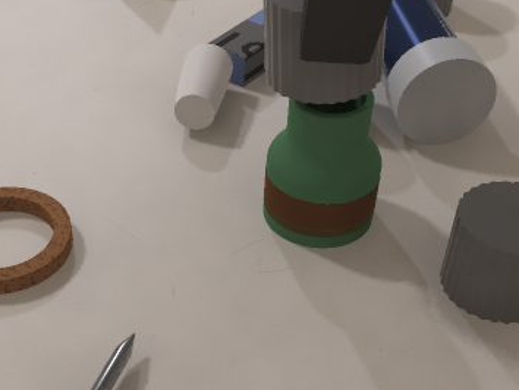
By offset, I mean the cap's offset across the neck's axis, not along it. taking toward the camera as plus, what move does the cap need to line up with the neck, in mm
-4 mm
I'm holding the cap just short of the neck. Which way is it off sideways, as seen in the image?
Left.
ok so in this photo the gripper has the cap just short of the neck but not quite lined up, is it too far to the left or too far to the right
too far to the left
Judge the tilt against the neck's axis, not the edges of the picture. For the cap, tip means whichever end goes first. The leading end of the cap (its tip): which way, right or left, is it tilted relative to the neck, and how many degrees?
Right, 4°
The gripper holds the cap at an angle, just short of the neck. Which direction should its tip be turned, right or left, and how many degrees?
Left, 4 degrees
